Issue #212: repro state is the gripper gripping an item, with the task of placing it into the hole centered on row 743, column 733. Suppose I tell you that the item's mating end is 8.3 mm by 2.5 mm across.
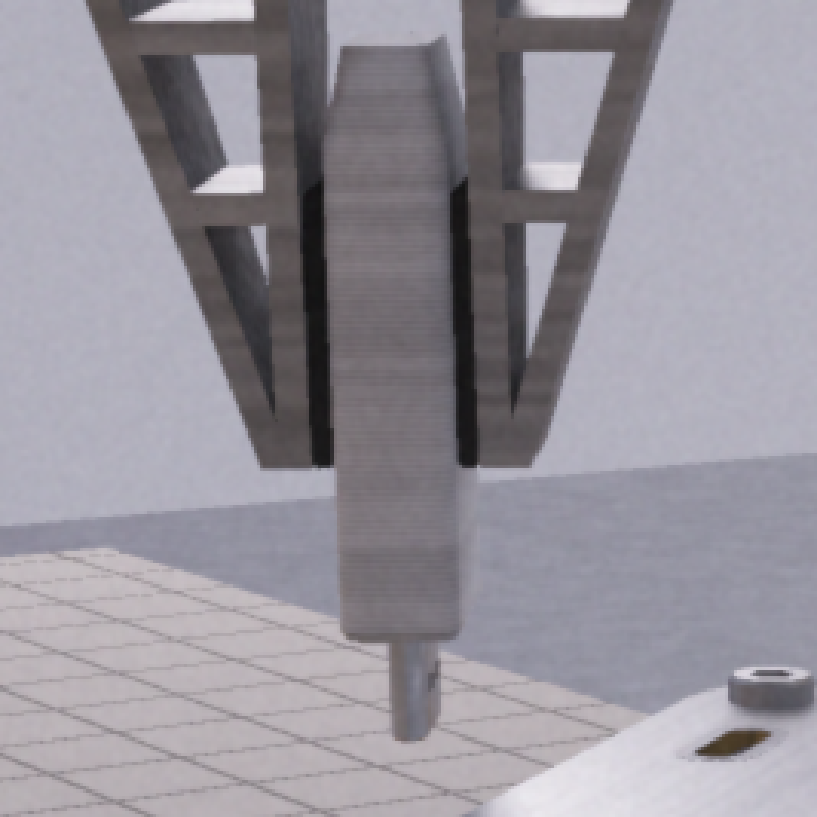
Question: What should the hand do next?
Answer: Turn the item 17° clockwise, as seen from its back end. Move the item 20 mm right. Then slide it straight in.
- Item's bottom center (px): (416, 726)
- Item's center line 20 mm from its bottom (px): (405, 413)
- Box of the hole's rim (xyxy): [693, 730, 772, 758]
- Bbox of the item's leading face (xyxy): [390, 711, 440, 742]
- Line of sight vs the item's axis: 76°
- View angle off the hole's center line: 78°
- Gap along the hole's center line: 1 mm
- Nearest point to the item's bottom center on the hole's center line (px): (733, 724)
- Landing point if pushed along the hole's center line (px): (416, 746)
